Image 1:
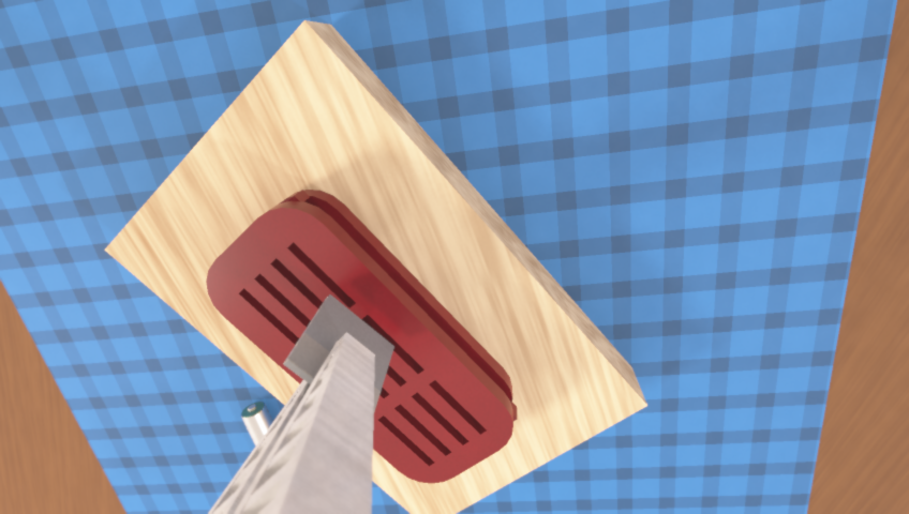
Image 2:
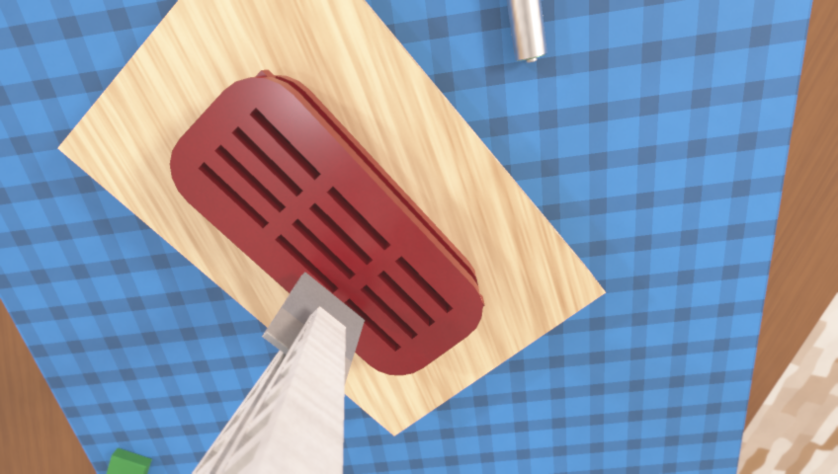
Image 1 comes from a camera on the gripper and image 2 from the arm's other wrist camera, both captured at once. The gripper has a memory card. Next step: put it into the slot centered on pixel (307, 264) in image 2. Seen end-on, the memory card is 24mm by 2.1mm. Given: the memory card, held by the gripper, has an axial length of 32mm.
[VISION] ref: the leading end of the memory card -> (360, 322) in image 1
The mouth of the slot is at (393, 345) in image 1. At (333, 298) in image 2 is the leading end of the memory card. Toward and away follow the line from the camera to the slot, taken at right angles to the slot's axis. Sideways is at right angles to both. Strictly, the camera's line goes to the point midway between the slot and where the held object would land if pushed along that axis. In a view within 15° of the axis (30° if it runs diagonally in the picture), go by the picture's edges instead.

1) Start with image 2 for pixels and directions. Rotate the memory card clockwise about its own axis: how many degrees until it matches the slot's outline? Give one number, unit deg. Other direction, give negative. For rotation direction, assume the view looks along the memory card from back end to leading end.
+5
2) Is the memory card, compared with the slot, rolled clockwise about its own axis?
no
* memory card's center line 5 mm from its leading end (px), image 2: (329, 306)
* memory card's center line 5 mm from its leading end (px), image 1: (356, 331)
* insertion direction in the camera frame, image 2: [0.02, -0.37, 0.93]
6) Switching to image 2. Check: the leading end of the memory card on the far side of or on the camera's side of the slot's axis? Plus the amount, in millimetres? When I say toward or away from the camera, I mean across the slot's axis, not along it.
4.9 mm to the far side
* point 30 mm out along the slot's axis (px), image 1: (368, 412)
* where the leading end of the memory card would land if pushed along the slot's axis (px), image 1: (364, 315)
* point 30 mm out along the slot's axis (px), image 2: (277, 315)
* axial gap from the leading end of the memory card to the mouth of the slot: 4.0 mm
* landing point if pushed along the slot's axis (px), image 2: (335, 292)
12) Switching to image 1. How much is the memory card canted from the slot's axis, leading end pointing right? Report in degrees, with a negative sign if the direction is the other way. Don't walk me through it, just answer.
-2
